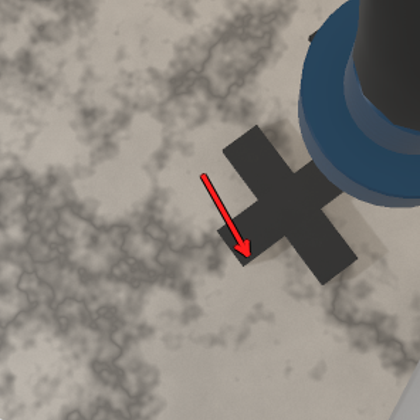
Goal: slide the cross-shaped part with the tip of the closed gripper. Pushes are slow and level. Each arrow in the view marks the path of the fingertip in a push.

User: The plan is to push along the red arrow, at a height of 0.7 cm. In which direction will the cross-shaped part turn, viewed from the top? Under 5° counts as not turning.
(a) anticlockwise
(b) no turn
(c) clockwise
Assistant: a
